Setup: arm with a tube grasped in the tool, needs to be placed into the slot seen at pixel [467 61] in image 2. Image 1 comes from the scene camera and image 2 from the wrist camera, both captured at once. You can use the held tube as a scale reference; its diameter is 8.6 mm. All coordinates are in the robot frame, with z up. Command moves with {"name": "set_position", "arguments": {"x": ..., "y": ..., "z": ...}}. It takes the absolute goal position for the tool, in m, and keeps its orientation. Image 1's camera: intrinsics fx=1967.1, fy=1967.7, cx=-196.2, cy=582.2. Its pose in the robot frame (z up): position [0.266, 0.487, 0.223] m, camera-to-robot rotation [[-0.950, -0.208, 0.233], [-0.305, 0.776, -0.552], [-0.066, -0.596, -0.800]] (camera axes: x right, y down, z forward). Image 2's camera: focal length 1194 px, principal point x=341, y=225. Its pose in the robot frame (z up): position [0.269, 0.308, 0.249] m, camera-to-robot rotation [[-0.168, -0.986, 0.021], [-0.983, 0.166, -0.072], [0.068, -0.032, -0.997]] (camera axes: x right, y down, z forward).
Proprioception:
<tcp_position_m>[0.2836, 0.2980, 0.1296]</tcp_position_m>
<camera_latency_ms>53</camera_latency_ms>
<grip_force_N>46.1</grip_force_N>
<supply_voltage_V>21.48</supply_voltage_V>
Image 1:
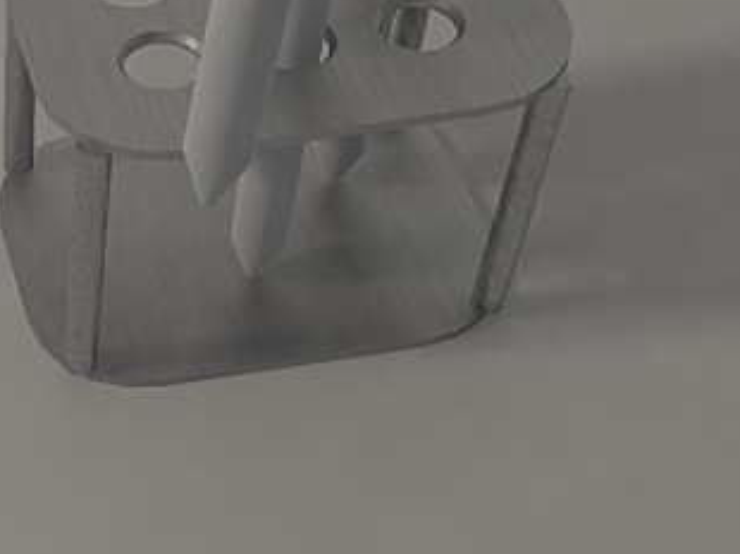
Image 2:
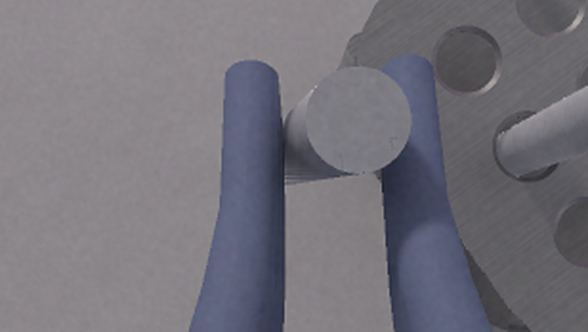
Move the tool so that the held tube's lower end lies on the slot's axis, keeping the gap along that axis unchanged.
{"name": "set_position", "arguments": {"x": 0.2958, "y": 0.2624, "z": 0.1296}}
